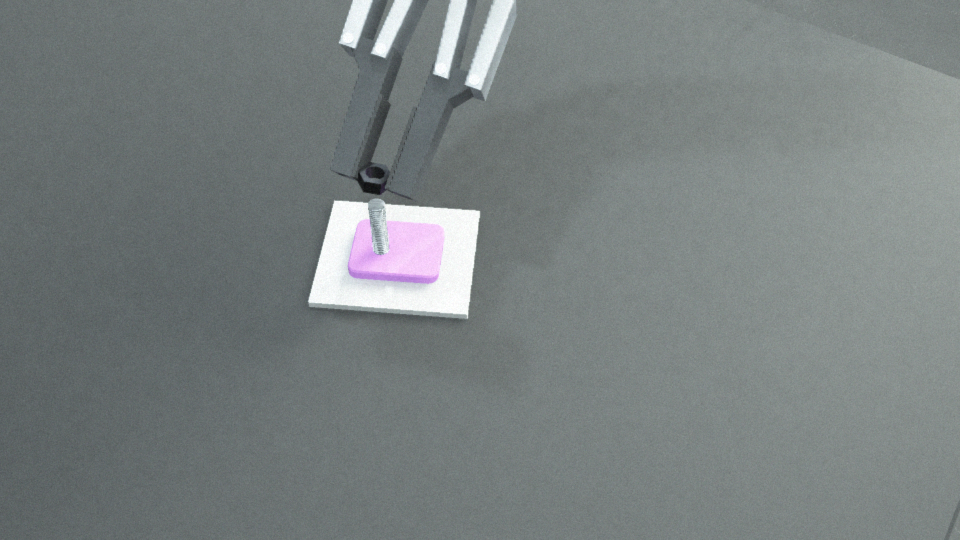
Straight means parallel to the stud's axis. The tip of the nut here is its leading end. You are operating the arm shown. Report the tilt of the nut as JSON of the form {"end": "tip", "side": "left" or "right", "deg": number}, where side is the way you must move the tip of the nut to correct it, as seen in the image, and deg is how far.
{"end": "tip", "side": "right", "deg": 9}
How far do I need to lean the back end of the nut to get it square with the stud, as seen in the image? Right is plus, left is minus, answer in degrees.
-9°
